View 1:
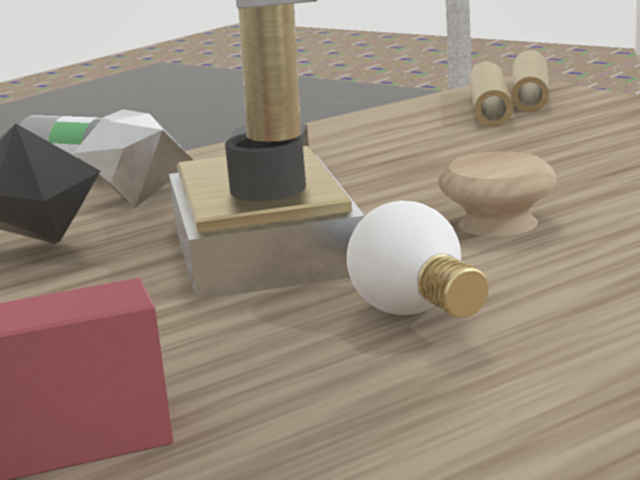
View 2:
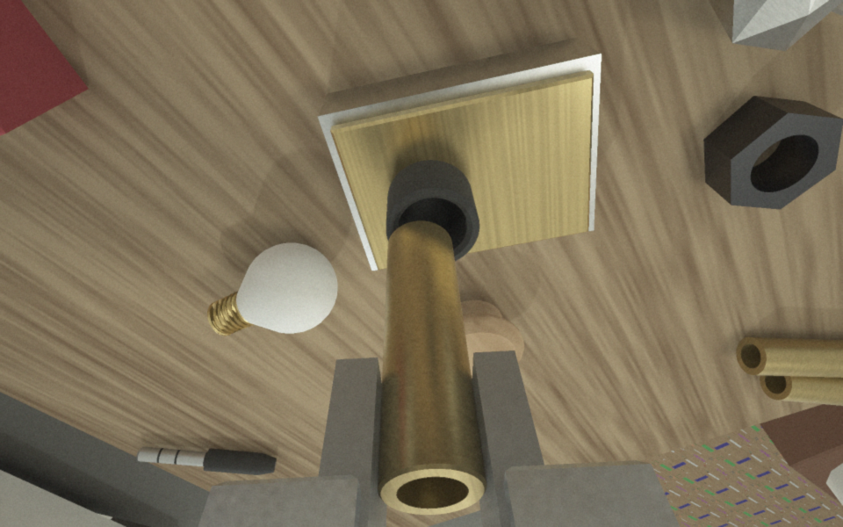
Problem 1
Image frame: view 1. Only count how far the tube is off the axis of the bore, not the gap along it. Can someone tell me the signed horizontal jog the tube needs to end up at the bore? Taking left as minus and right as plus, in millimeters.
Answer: -3 mm
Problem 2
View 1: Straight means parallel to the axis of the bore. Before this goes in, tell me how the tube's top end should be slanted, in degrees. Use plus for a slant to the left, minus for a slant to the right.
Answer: +2°
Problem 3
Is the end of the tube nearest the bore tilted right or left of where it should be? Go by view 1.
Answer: left
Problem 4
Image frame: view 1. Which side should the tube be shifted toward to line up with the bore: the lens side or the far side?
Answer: the far side
